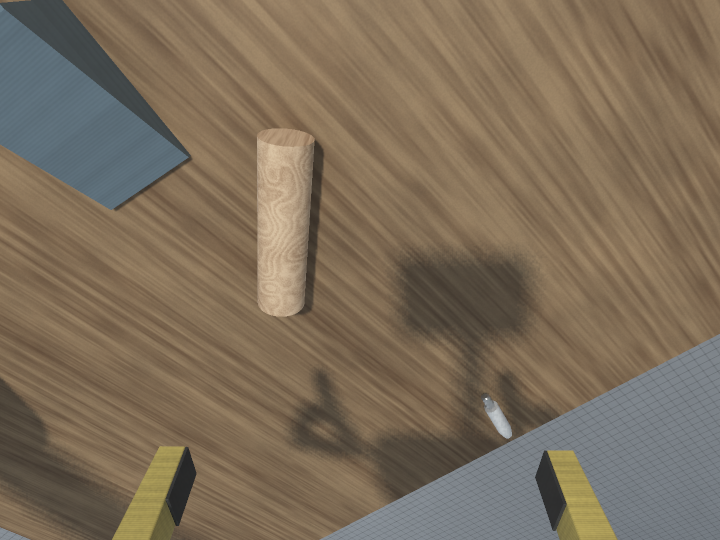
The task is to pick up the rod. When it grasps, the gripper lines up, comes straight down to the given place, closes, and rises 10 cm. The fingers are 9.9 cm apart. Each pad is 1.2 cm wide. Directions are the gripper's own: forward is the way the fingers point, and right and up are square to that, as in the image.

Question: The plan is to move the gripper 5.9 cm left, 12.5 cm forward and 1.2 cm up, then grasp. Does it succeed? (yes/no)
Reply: yes
